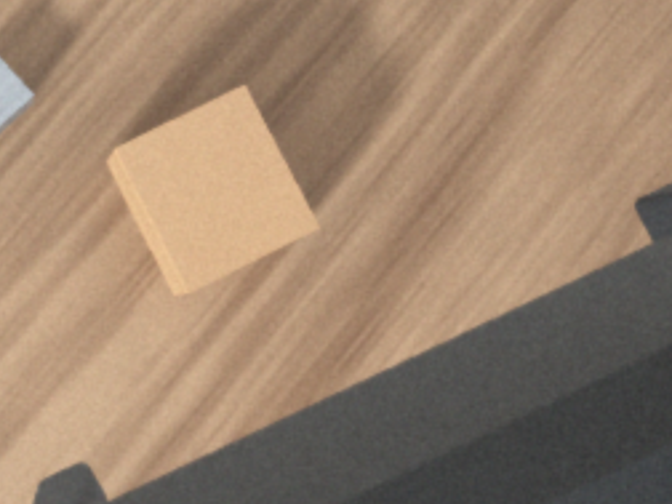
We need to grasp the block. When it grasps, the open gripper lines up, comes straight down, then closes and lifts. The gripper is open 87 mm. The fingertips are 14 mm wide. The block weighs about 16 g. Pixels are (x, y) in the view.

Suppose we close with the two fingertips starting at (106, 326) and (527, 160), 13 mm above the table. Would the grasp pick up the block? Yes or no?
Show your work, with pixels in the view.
Way in: clear.
The fingers overlap it by 9 mm from their tips.
They meet a corner or a slope.
That's too steep for friction to hold.
Answer: No
